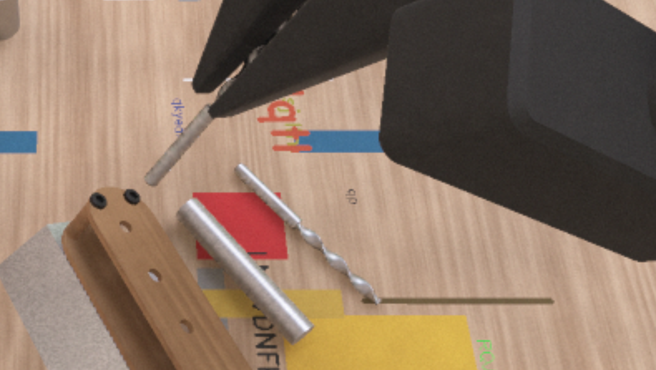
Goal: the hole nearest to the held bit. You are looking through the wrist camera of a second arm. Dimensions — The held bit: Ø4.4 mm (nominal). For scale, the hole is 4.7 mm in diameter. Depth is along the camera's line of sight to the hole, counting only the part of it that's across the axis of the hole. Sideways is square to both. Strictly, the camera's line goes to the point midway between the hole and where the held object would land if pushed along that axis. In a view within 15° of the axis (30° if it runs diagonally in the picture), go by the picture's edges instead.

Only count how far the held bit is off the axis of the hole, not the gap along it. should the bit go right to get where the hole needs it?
yes
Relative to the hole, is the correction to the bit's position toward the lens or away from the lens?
Away from the lens
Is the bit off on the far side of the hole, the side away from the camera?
No
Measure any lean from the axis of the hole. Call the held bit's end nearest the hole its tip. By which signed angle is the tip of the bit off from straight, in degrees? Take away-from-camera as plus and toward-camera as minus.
-13°
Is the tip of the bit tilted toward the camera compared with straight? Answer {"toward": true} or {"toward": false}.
{"toward": true}
